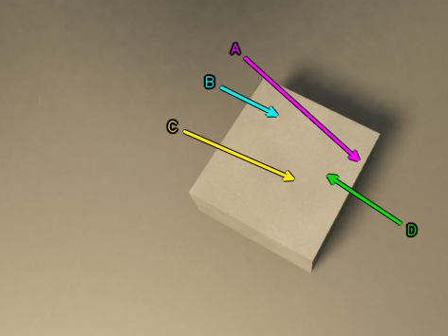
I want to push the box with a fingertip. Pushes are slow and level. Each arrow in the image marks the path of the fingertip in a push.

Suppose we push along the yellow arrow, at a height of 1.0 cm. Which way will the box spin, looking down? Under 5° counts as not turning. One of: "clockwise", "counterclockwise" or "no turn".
no turn
